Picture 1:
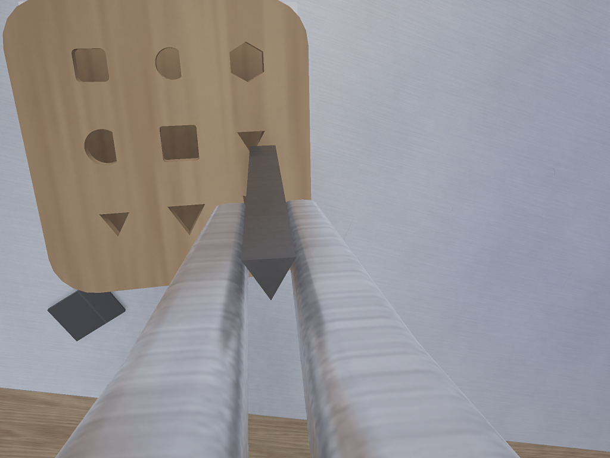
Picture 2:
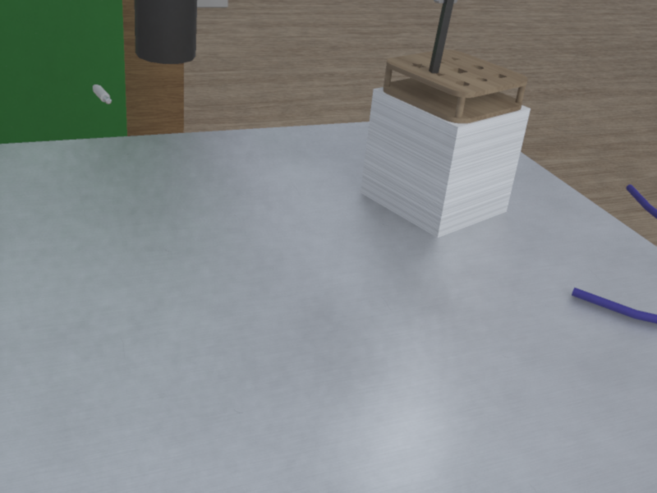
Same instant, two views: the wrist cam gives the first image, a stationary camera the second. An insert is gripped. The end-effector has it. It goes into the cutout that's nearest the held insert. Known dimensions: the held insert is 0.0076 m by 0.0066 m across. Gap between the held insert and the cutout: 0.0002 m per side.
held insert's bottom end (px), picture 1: (263, 152)
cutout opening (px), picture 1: (251, 139)
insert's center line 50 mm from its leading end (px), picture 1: (265, 203)
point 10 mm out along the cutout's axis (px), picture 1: (255, 145)
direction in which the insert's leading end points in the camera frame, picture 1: [-0.09, -0.36, 0.93]
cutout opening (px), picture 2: (439, 74)
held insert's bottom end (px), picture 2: (432, 72)
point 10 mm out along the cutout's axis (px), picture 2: (442, 60)
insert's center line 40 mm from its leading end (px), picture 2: (444, 15)
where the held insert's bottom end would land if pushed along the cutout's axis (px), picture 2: (432, 73)
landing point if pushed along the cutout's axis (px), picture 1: (262, 152)
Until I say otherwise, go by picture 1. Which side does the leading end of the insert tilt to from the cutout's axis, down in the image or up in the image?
up
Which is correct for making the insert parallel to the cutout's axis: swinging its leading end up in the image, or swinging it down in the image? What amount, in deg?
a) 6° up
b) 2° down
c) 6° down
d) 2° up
b
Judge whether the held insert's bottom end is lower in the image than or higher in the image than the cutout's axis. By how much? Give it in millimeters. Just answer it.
lower, 3.9 mm
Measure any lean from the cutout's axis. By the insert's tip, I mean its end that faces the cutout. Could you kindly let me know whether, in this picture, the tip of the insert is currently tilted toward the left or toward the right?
The tip is tilted toward the right.
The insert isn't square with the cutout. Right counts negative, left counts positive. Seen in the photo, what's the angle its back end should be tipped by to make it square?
-6°
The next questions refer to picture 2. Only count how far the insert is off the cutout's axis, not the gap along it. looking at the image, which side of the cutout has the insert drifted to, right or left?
left
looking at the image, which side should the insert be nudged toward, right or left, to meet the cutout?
right
